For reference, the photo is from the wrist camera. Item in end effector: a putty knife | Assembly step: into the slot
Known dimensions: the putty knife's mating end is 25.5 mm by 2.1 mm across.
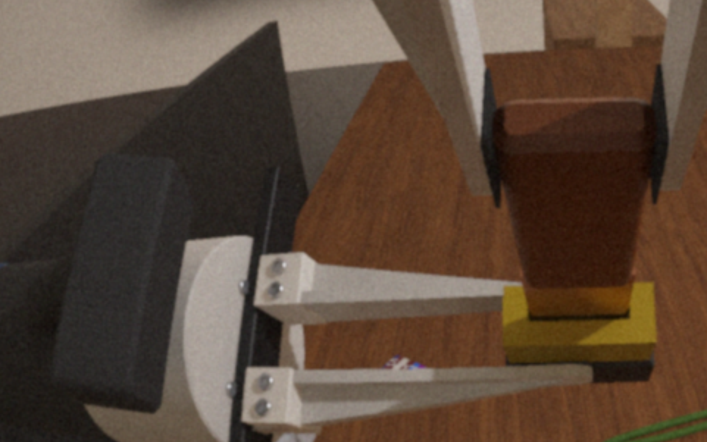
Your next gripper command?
It's lined up and straight, so slide it straight in.
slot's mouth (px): (578, 313)
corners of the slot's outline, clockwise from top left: (527, 308), (630, 305), (630, 319), (527, 321)
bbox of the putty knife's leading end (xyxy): [532, 310, 625, 315]
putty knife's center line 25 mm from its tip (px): (578, 280)
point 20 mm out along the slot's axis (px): (578, 289)
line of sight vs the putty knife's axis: 17°
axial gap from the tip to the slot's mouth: 0.8 mm
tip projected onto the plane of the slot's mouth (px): (578, 313)
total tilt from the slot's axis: 0°
